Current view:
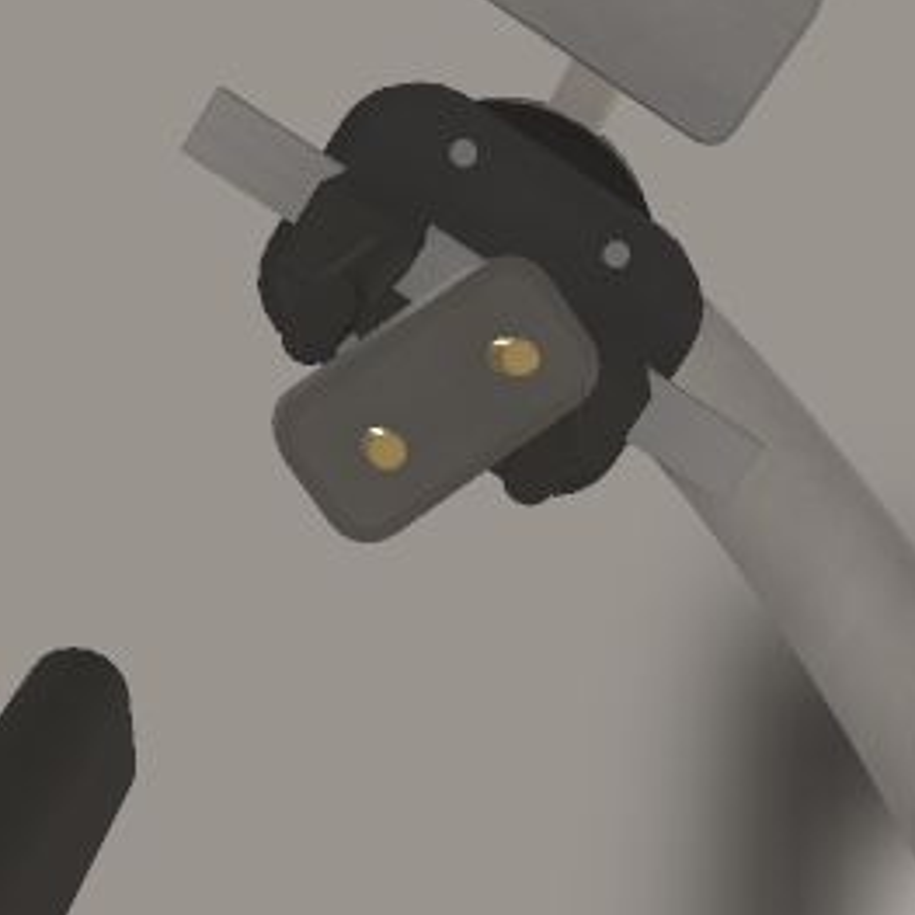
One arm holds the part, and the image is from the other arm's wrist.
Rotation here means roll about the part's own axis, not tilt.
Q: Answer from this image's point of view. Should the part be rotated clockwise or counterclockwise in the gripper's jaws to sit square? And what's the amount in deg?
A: 22 deg counterclockwise

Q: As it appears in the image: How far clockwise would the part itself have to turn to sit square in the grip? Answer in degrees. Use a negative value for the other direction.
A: -22

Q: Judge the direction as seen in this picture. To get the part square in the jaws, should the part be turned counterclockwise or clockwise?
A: Counterclockwise
